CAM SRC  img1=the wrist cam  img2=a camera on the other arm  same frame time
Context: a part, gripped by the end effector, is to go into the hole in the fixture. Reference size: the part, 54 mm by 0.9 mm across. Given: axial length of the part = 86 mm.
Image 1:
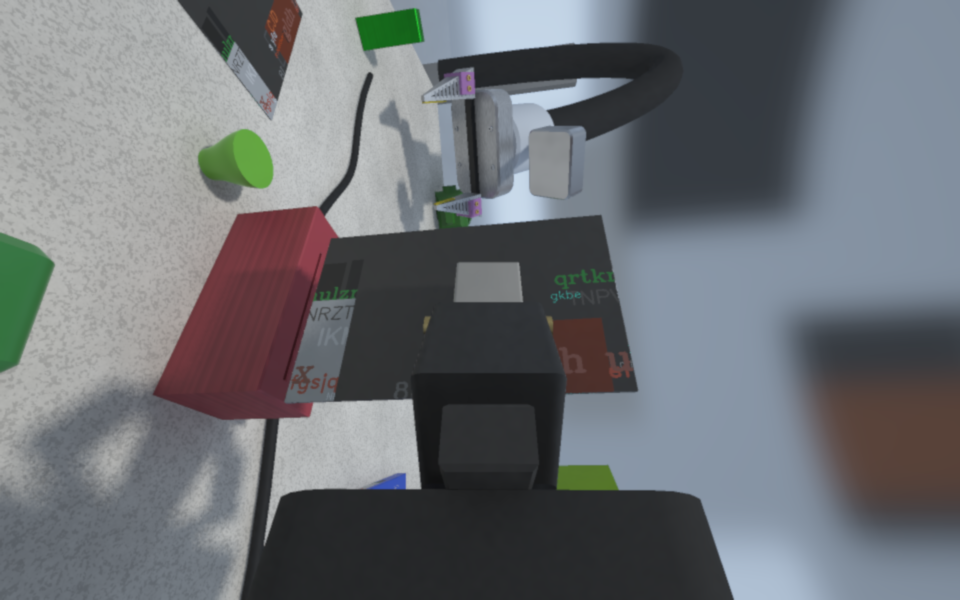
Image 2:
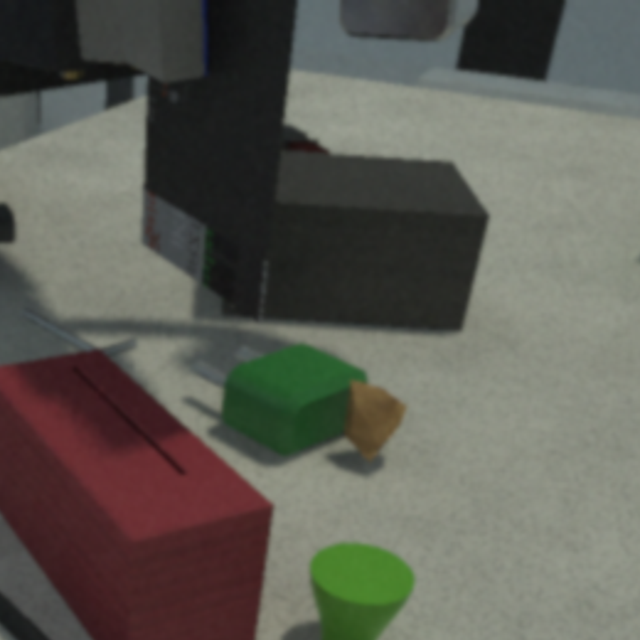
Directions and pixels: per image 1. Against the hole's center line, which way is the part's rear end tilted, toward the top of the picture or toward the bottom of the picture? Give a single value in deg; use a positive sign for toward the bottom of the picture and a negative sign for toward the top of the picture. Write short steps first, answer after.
Tip at (310, 310)
50 mm back along its center line: (481, 299)
If it were straight, that would be at (481, 299)
The difference has a component of 0.5 px toward the bottom of the picture
At about 3.65 px/mm, that's 0.5 / 3.65 = 0.1 mm
Its rear end leans asin(0.1 / 50) = 0° that way
Final answer: 0

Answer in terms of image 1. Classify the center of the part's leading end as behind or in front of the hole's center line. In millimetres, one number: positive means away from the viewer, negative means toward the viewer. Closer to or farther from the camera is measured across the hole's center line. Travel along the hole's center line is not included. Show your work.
Image 1: tip at (310, 310), hole at (305, 310)
Image 2: tip at (196, 280), hole at (124, 415)
Let g be the gap along the axis, d the offset away from image 1's camera, and s the offset downward in image 1
s ≈ 0.2 mm
In image 1 it looks 1.5 mm out along the axis: 0.85 g + 0.53 d = 1.5
In image 2 it looks 31.2 mm out along the axis: 0.89 g - 0.4 d + 0.23 s = 31.2
Solving: g = 21.1 mm, d = -31.0 mm
Final answer: -31.0

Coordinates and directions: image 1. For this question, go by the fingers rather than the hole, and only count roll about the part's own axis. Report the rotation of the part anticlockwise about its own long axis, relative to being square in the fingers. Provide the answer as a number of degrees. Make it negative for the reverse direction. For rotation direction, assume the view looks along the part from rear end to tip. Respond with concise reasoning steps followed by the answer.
Across its tip, its midline runs from (286, 397) to (330, 242)
Square in the fingers, that would run from (276, 390) to (336, 251)
So it's rolled about 10° anticlockwise
Final answer: 10

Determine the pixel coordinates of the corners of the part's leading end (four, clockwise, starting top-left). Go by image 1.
(329, 241), (330, 243), (287, 398), (285, 397)

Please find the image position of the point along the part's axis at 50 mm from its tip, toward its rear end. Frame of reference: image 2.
(213, 36)

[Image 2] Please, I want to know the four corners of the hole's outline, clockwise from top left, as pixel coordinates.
(71, 367), (77, 366), (186, 470), (179, 472)

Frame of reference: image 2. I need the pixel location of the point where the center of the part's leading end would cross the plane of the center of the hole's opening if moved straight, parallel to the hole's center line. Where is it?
(190, 365)

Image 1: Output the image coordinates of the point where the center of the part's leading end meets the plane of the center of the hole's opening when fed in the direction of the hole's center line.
(244, 315)
